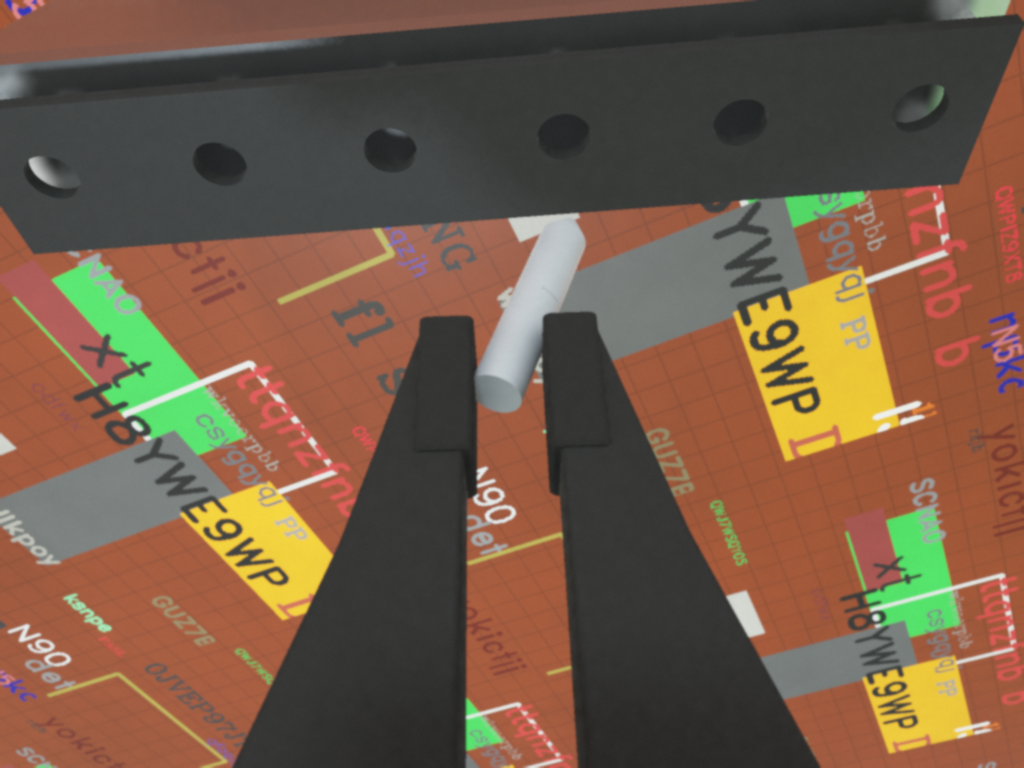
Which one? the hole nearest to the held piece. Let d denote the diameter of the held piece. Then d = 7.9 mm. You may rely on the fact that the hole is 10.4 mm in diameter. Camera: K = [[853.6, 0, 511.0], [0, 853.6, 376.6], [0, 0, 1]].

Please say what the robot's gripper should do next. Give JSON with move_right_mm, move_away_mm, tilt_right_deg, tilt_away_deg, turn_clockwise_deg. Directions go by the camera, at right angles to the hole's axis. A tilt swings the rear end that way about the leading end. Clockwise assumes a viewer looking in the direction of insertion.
{"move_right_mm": 0.4, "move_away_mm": 1.0, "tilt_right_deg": 19, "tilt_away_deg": 5, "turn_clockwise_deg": 0}
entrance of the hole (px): (563, 137)
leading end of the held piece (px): (570, 223)
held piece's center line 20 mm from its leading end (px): (537, 298)
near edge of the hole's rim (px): (561, 114)
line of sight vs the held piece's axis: 40°
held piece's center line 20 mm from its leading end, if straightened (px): (579, 306)
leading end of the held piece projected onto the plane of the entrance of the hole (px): (561, 133)
